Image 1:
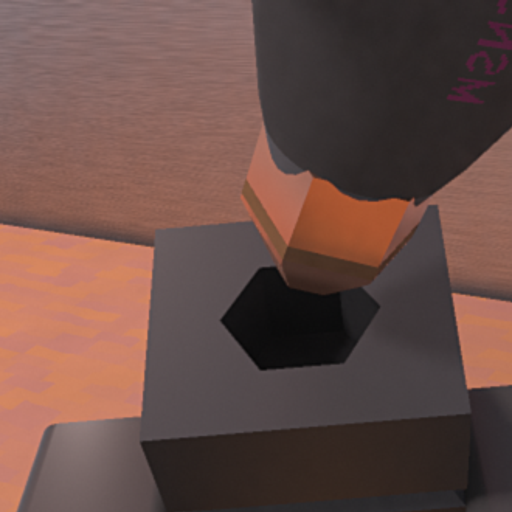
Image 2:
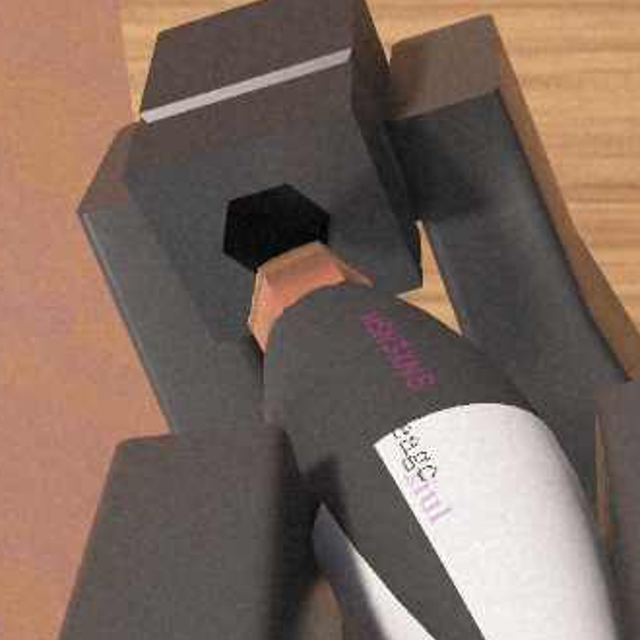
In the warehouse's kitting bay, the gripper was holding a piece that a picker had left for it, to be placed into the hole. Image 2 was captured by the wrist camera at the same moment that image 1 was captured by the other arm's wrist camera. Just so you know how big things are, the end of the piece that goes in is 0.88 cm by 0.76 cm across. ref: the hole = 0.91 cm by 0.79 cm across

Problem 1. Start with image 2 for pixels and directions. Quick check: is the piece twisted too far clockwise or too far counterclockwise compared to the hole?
clockwise
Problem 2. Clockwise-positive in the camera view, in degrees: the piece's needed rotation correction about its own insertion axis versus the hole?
-3.6°
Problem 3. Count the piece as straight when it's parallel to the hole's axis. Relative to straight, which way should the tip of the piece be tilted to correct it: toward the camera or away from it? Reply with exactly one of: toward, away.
toward
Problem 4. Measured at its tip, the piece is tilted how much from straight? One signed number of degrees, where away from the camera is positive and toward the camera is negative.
+7.9°
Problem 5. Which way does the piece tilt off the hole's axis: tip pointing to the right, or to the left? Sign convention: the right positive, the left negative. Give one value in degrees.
-20.0
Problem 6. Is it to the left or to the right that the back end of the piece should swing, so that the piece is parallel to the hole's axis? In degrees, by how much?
20.0 degrees left
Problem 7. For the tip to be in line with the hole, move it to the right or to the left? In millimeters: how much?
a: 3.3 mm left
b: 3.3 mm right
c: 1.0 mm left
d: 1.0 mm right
c
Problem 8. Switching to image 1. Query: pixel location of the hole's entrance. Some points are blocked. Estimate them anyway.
[300, 313]
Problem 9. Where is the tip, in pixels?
[307, 268]
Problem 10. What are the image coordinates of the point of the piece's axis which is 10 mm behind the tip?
[368, 116]
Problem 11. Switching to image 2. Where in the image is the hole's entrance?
[278, 235]
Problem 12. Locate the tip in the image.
[289, 271]
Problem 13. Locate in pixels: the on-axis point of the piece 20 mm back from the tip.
[392, 432]
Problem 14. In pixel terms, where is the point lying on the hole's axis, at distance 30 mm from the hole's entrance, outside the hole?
[252, 540]
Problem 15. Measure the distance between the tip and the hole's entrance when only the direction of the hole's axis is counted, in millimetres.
4.0
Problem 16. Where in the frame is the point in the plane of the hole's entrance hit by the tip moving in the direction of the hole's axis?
[292, 239]
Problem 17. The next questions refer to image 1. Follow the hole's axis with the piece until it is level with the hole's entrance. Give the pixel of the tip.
[314, 320]
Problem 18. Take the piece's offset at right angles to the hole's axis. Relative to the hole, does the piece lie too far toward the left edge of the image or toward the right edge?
It lies too far toward the right edge.
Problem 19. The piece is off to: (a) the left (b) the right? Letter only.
b
